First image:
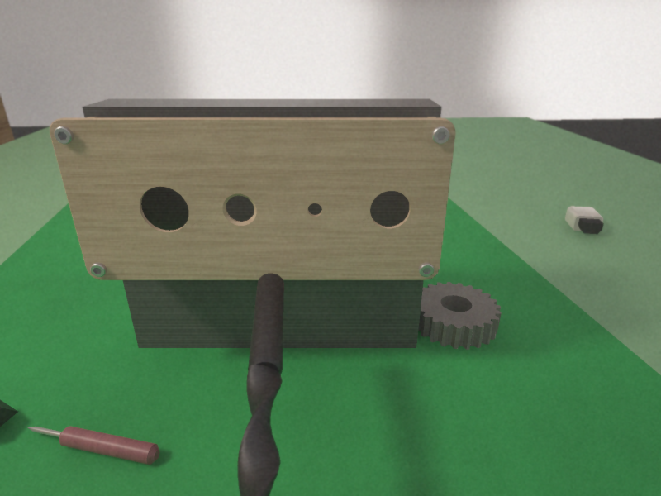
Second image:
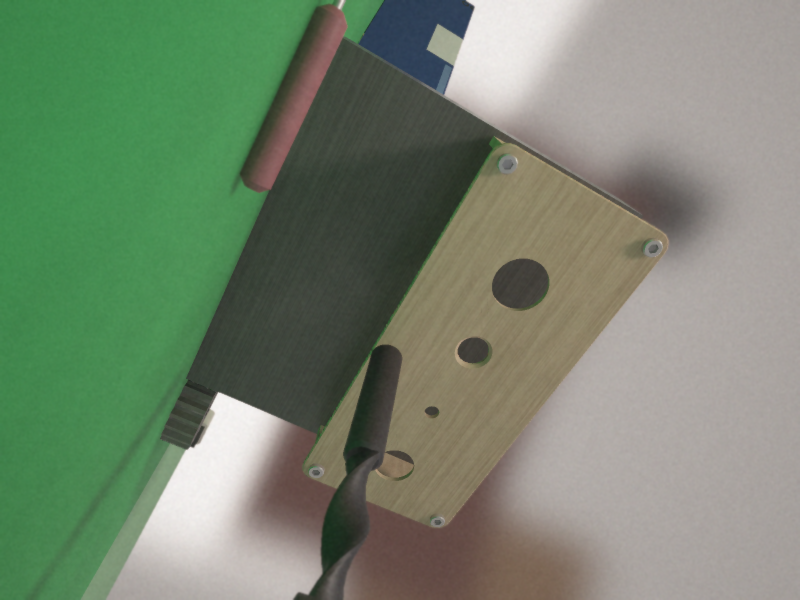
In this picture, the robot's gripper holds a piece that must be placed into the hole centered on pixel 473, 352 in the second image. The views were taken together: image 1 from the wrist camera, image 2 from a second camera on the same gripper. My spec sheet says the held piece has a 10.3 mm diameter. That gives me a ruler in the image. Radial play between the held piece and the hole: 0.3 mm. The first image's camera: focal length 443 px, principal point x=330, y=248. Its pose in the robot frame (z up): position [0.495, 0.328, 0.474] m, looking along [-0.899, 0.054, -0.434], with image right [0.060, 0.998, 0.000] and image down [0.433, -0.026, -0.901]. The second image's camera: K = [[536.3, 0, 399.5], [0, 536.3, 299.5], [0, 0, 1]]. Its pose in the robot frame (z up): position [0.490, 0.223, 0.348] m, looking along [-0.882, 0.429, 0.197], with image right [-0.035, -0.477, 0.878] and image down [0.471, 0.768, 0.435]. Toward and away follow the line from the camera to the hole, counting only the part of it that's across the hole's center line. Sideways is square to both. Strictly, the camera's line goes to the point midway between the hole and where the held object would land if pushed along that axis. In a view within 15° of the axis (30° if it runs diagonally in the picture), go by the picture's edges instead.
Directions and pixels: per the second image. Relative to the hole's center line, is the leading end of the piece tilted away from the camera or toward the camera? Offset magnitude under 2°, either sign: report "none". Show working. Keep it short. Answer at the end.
Leading end at x=387, y=356
50 mm back along its center line: x=360, y=467
If it were straight, that would be at x=381, y=463
The difference has a component of 3.7 px away from the camera
At about 3.21 px/mm, that's 3.7 / 3.21 = 1.2 mm
Its back end leans asin(1.2 / 50) = 1° that way, so its leading end points toward the camera
So: none
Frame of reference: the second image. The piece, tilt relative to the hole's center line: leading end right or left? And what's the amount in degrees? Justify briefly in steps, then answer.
Leading end at x=387, y=356
50 mm back along its center line: x=360, y=467
If it were straight, that would be at x=381, y=463
The difference has a component of 21.5 px left
At about 4.09 px/mm, that's 21.5 / 4.09 = 5.3 mm
Its back end leans asin(5.3 / 50) = 6° that way, so its leading end points right
So: 6° right
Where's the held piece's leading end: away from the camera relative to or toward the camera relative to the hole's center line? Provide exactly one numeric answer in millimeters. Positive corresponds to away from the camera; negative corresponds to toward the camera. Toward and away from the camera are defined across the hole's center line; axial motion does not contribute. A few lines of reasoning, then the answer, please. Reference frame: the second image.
The second image: leading end at x=387, y=356, hole at x=473, y=352
The first image: leading end at x=271, y=282, hole at x=239, y=210
Let g be the gap along the axis, d the offset away from the second image's camera, and s the offset to the right in the second image
s ≈ -28.9 mm
In the second image it looks -4.8 mm out along the axis: 0.52 g + 0.84 d + 0.13 s = -4.8
In the first image it looks 19.7 mm out along the axis: 0.4 g - 0.83 d - 0.4 s = 19.7
Solving: g = 7.8 mm, d = -6.1 mm
So: -6.1
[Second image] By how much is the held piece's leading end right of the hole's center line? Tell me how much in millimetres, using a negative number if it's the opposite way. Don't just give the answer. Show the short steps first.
Leading end at x=387, y=356, hole at x=473, y=352
Gap along the axis ≈ 7.8 mm
Pushed straight in, it lands at x=387, y=344
Its miss has a component of 84.8 px left
Scale that way ≈ 2.93 px/mm
Offset = 84.8 / 2.93 = 28.9 mm
So: -28.9
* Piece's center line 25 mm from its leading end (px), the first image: x=268, y=324
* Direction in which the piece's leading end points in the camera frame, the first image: [-0.08, -0.50, 0.86]
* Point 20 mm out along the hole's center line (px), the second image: x=481, y=385
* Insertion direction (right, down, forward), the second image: [0.01, -0.42, 0.91]
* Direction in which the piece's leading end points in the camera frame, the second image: [0.11, -0.45, 0.89]
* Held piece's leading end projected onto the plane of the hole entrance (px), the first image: x=273, y=273
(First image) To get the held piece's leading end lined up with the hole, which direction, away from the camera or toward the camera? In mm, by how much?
21.3 mm toward
